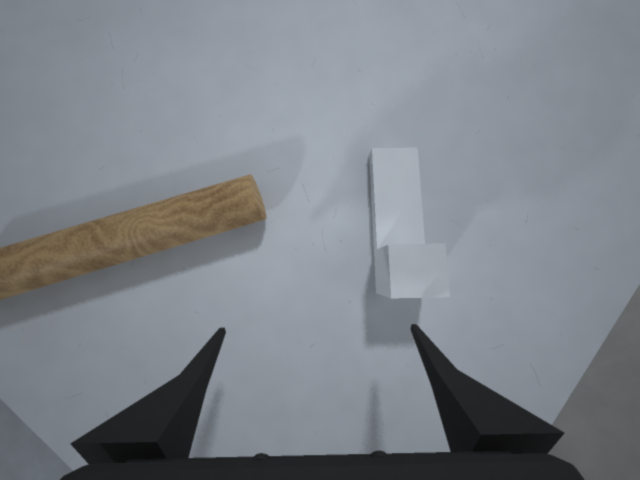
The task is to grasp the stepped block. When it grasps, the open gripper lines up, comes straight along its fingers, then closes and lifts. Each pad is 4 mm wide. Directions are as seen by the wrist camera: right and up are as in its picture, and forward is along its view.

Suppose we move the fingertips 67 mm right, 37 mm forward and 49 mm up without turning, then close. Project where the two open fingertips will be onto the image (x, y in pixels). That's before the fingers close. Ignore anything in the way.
[342, 239] and [487, 237]

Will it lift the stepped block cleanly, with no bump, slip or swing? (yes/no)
yes
